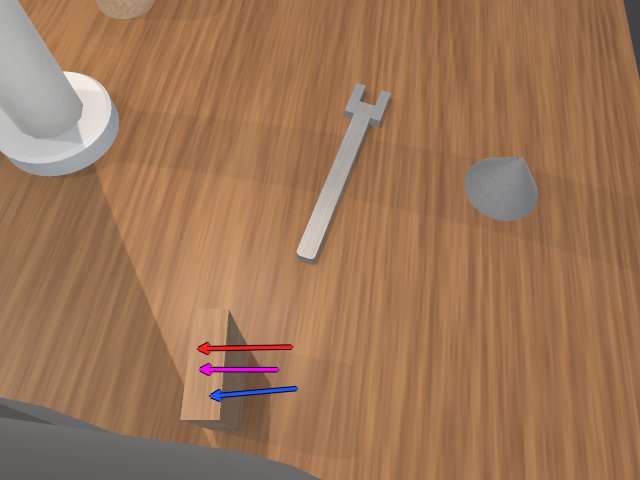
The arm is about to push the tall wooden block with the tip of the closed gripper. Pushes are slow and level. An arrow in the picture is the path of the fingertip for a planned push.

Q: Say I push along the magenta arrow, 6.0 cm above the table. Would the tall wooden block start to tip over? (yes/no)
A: yes

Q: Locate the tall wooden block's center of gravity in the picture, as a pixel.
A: (219, 375)
